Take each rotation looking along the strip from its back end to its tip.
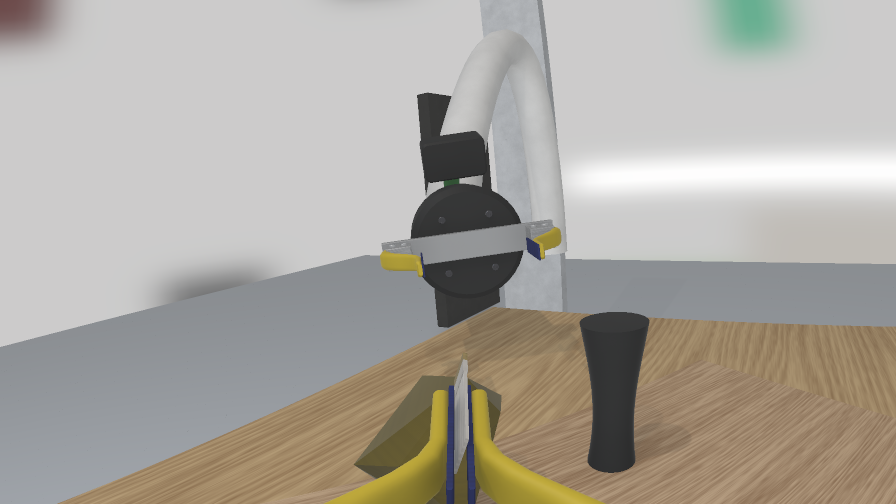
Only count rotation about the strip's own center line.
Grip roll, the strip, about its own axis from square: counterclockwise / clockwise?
Clockwise
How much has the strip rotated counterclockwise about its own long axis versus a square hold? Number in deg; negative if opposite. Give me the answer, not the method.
-16
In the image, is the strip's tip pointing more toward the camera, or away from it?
Away
